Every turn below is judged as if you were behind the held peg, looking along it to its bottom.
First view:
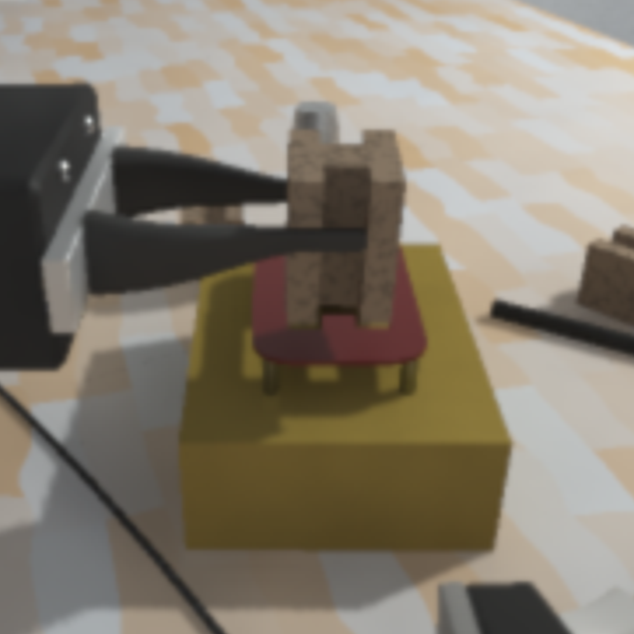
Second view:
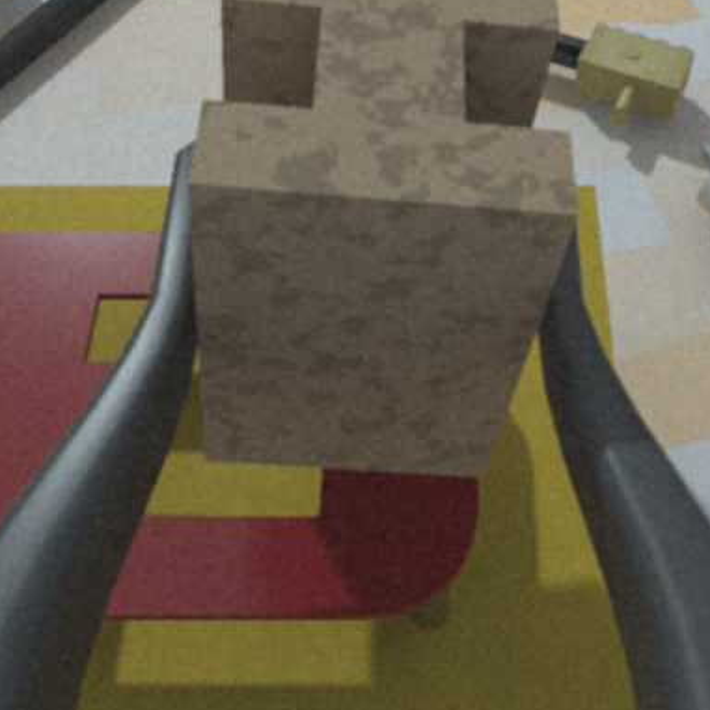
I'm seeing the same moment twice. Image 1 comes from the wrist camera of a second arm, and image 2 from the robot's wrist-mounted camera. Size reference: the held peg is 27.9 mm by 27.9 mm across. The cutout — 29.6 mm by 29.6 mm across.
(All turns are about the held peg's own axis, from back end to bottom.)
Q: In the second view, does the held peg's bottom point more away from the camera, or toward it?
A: Away
